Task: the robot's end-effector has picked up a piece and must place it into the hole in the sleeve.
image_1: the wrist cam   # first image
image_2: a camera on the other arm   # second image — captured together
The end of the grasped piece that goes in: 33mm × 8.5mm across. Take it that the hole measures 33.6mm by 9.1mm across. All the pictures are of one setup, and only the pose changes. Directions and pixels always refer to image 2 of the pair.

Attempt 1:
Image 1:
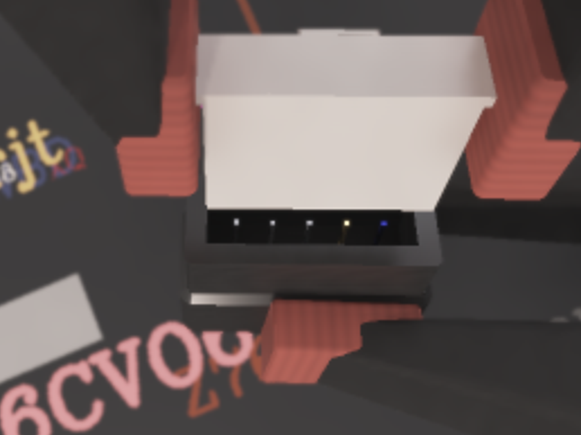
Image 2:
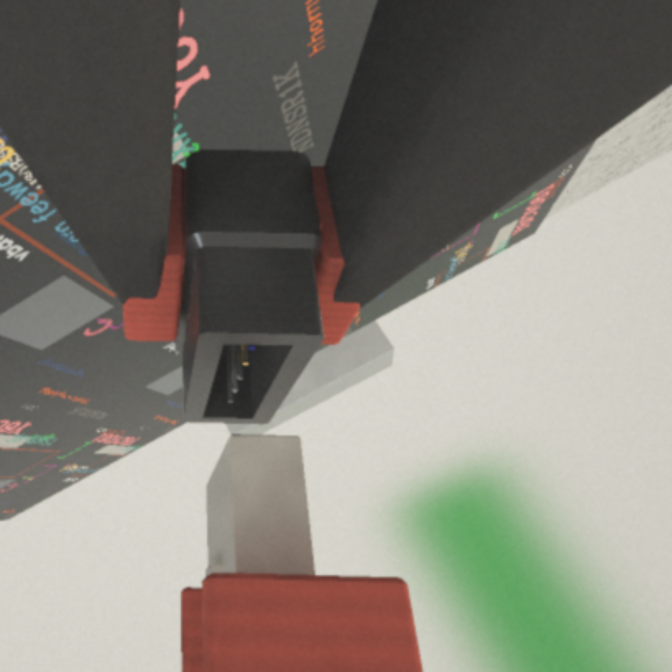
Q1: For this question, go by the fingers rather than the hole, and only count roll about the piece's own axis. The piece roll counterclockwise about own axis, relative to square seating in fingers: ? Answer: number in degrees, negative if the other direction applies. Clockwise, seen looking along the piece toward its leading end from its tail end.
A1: 0

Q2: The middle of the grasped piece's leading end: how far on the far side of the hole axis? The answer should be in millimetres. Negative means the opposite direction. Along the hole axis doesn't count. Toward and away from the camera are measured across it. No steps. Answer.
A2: 0.0

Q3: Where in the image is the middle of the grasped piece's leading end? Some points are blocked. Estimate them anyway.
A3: (245, 463)

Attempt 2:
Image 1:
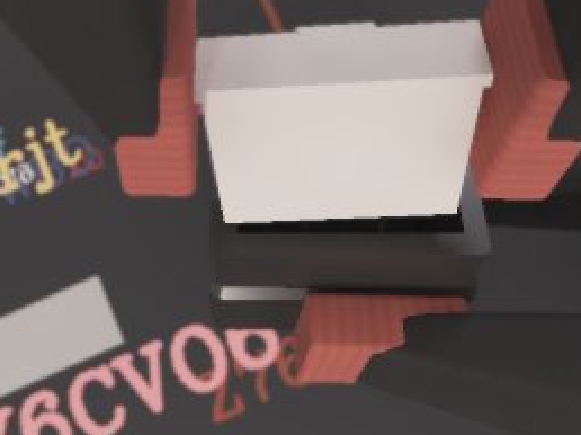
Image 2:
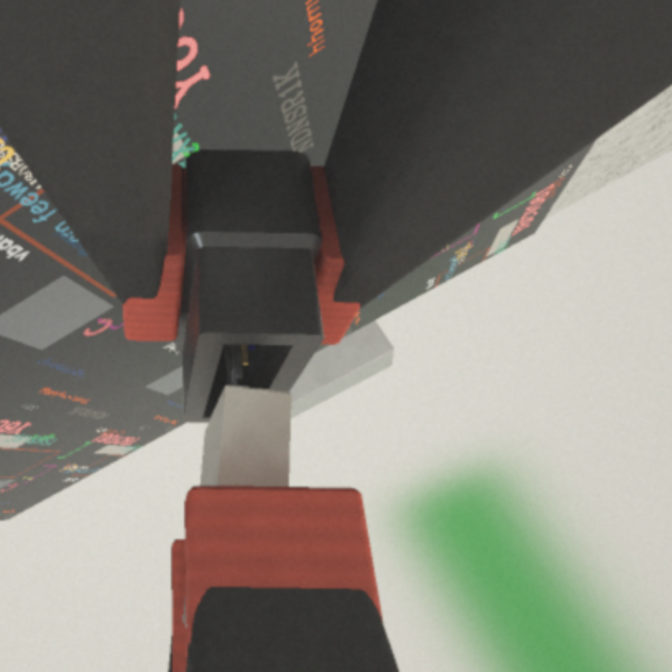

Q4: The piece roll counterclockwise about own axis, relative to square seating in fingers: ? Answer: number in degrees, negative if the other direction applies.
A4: 0

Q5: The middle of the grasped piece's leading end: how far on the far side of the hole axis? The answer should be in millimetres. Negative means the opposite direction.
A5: 2.1

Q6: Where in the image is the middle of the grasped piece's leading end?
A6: (240, 414)

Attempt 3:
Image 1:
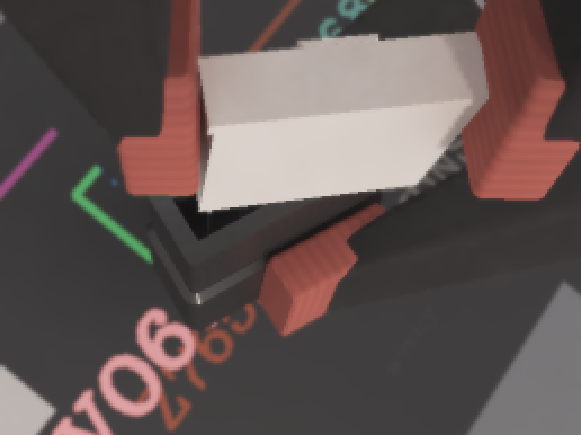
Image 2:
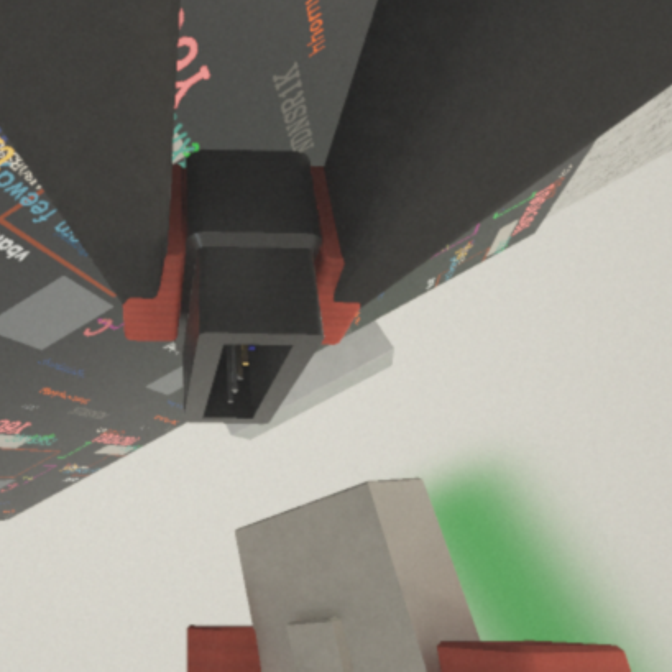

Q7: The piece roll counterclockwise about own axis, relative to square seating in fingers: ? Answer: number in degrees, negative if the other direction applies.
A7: 10

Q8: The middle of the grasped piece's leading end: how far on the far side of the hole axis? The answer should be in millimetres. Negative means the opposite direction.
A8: 3.1

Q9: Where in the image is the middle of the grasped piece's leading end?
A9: (314, 506)

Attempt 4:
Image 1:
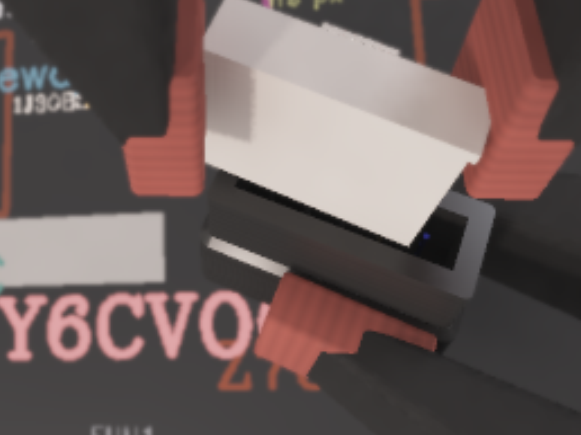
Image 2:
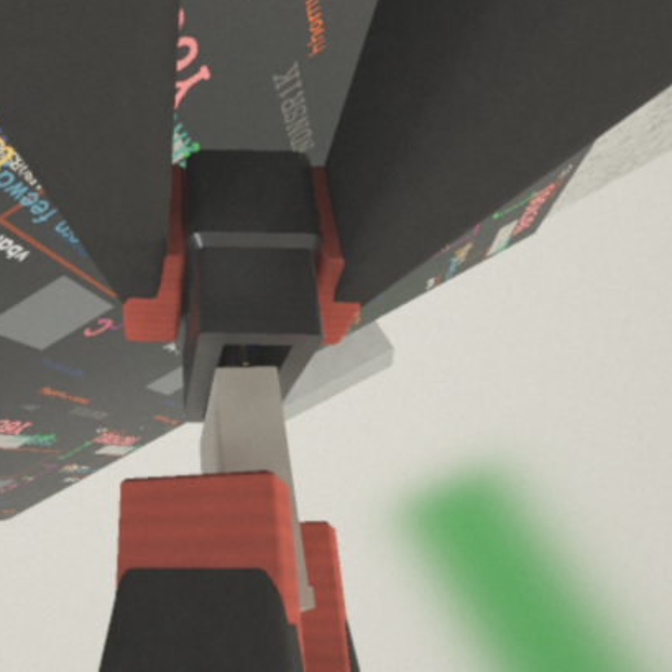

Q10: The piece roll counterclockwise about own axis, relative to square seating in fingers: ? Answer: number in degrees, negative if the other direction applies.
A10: -23

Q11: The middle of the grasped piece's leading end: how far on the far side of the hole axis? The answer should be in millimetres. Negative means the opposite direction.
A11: 6.4

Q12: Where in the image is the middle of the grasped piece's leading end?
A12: (232, 409)

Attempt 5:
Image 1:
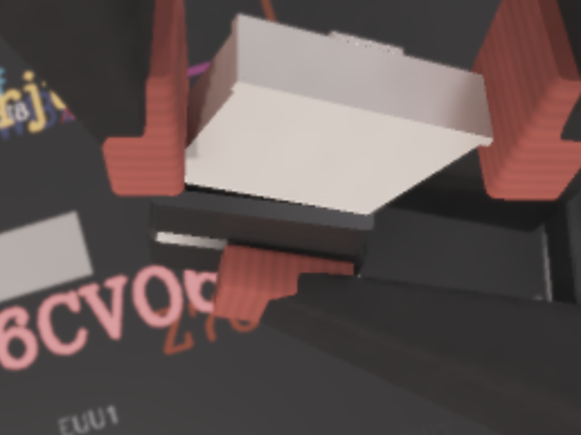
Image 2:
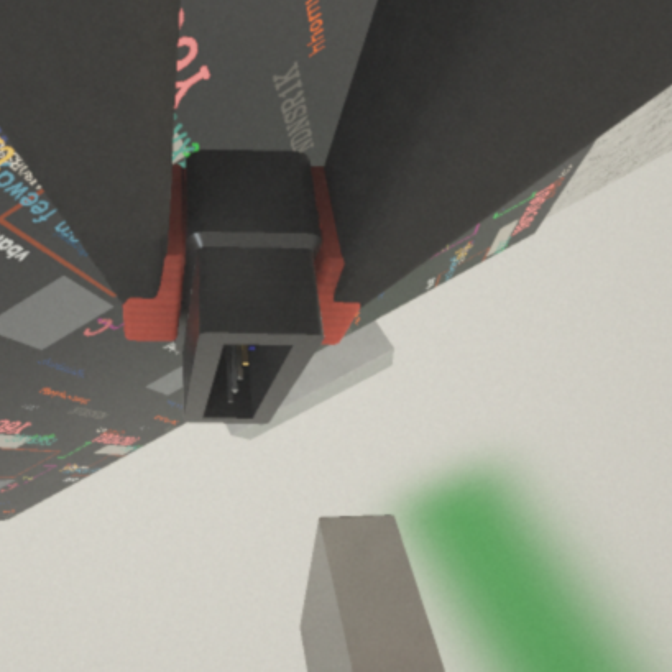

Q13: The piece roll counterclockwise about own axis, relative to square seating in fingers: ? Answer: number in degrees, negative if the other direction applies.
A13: -1

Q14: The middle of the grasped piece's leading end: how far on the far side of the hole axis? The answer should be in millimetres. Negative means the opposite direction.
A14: 3.1

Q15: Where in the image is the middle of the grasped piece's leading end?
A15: (339, 576)

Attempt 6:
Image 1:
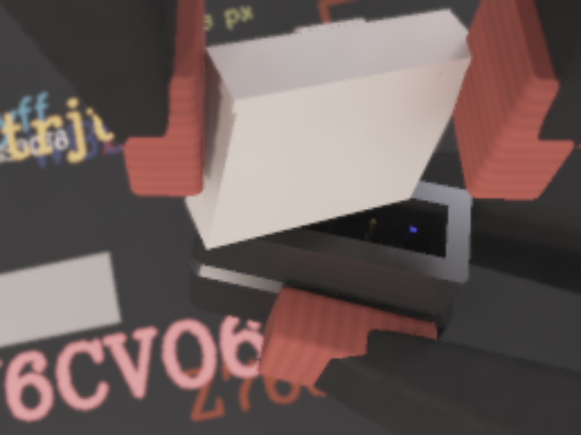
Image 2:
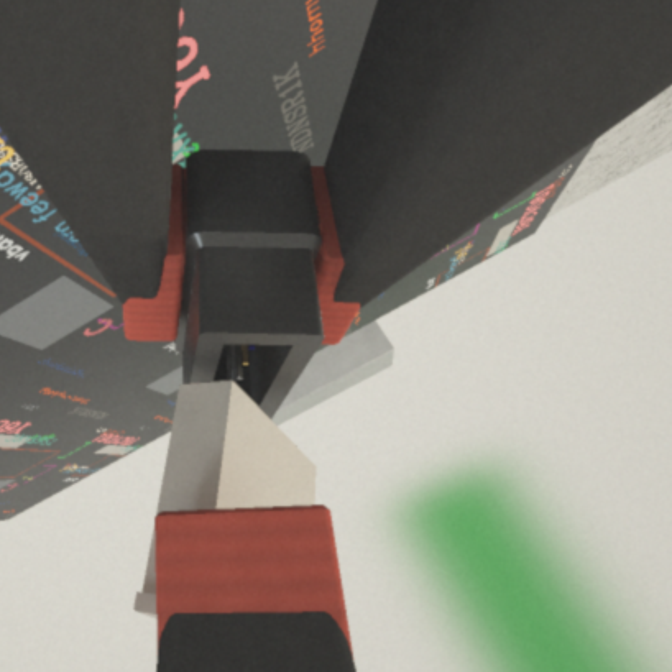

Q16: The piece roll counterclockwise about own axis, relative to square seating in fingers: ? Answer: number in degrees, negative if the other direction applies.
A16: 22

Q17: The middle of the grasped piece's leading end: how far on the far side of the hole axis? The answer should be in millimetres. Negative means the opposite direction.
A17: 6.0

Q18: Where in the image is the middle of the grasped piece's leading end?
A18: (254, 427)
